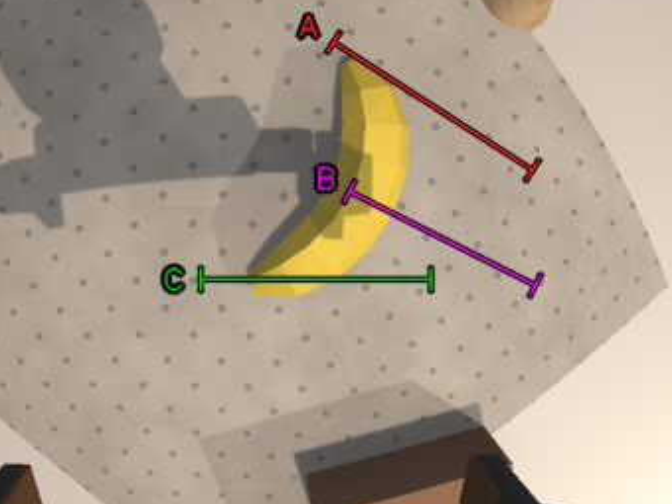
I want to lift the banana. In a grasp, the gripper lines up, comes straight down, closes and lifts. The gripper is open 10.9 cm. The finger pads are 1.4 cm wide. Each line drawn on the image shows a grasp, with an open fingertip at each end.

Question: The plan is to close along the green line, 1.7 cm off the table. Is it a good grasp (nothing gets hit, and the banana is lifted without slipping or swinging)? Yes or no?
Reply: No
